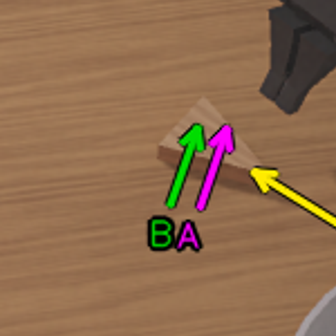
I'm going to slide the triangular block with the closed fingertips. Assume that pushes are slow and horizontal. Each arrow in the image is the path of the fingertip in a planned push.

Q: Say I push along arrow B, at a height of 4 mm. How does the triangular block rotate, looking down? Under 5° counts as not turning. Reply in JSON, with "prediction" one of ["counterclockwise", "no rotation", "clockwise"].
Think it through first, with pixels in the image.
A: The push goes from (170, 204) to (197, 128).
In the image, it goes mostly up.
The center of mass is at (210, 145).
The push's line passes left of the center of mass.
Pushing up, left of the center of mass, turns it clockwise.
Answer: {"prediction": "clockwise"}
